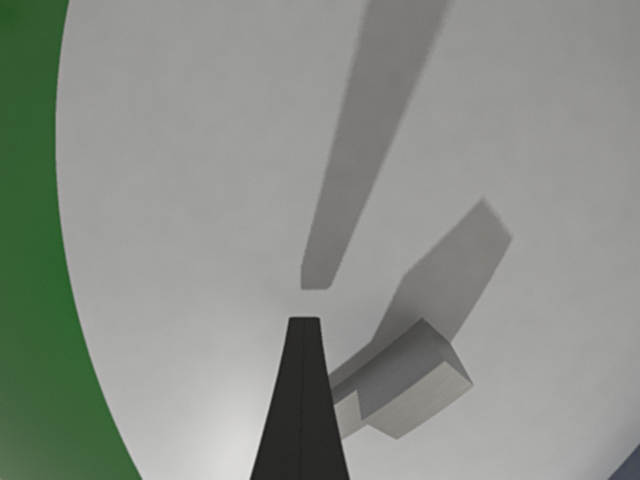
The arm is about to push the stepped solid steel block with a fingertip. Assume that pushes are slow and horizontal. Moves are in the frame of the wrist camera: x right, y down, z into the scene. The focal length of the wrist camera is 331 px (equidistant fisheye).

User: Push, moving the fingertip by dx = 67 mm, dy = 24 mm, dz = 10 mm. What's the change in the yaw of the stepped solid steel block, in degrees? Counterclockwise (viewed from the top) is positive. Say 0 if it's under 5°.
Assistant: -25
